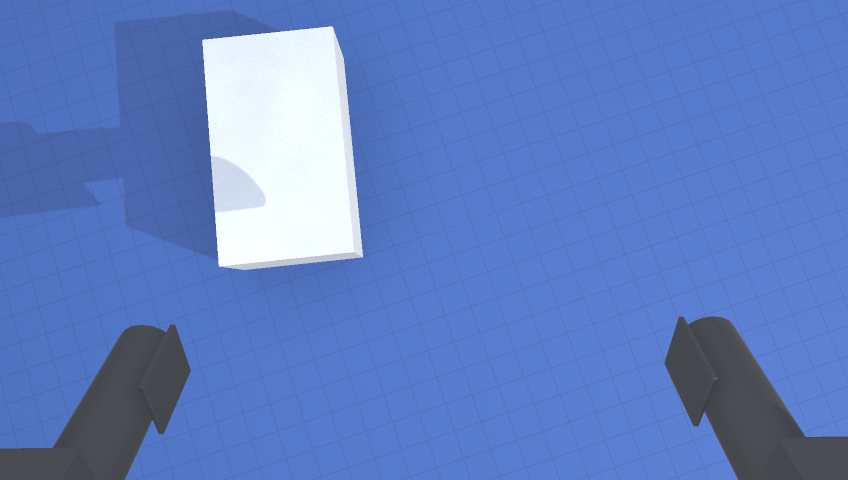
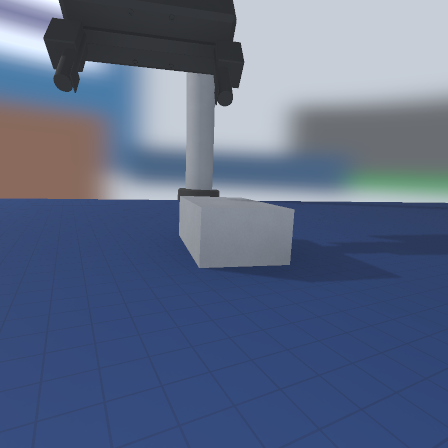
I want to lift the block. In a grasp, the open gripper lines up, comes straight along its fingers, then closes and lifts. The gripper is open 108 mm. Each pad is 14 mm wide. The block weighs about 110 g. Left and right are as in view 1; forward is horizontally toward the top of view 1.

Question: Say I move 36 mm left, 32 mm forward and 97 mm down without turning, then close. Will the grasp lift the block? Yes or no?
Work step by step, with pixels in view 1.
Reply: Open fingertips: (198, 241) and (473, 237)
Their height above the table: 11 mm
Way in: clear.
The fingers overlap it by 21 mm from their tips.
Width at the pads: 50 mm
Once gripped, the pads press on it about 5° from head-on.
Weight: about 110 g
Center of mass: (286, 153)
The pads can hold that.
Answer: Yes
